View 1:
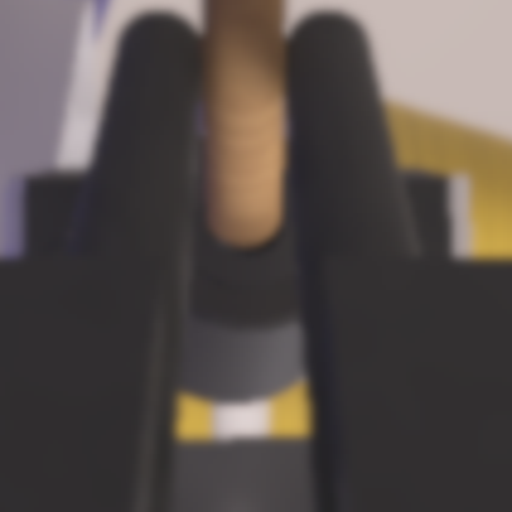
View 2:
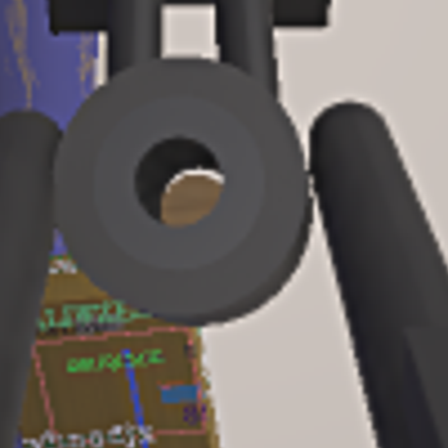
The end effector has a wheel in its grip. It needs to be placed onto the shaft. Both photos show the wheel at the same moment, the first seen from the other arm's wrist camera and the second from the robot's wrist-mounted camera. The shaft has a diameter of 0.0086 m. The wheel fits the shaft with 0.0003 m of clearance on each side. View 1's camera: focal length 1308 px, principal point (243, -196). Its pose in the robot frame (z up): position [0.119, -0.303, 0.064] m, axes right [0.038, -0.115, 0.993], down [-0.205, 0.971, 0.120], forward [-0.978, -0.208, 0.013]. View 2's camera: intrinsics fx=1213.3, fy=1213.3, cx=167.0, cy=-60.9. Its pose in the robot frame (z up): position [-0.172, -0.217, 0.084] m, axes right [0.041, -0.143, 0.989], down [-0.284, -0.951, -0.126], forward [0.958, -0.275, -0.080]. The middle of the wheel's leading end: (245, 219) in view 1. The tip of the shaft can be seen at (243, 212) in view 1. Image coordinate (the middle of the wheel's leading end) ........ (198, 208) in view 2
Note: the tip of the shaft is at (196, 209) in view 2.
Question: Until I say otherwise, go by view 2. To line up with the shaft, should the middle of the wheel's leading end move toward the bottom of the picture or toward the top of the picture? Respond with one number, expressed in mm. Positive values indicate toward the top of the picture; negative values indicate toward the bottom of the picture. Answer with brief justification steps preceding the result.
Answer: Leading end at (198, 208), shaft at (196, 209)
Gap along the axis ≈ 1.7 mm
Pushed straight on, it lands at (198, 210)
Its miss has a component of 0.4 px toward the bottom of the picture
Scale that way ≈ 8.43 px/mm
Offset = 0.4 / 8.43 = 0.0 mm
=> 0.0
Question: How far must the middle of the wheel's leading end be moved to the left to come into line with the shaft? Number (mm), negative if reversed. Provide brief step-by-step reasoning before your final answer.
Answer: Leading end at (198, 208), shaft at (196, 209)
Gap along the axis ≈ 1.7 mm
Pushed straight on, it lands at (198, 210)
Its miss has a component of 2.3 px to the right
Scale that way ≈ 8.32 px/mm
Offset = 2.3 / 8.32 = 0.3 mm
=> 0.3
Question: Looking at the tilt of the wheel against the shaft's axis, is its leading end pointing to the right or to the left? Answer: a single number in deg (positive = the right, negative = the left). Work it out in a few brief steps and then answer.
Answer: Leading end at (198, 208)
10 mm back along its center line: (188, 194)
If it were straight, that would be at (199, 194)
The difference has a component of 10.8 px to the left
At about 8.99 px/mm, that's 10.8 / 8.99 = 1.2 mm
Its rear end leans asin(1.2 / 10) = 7° that way, so its leading end points to the right
=> 7
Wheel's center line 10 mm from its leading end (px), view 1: (235, 263)
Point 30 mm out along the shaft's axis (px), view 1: (243, 336)
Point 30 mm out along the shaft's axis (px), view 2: (197, 163)
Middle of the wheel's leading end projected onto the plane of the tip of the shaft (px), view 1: (245, 211)
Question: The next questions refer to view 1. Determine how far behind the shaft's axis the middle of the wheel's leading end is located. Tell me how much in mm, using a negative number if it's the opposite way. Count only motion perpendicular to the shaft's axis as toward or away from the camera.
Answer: 0.1
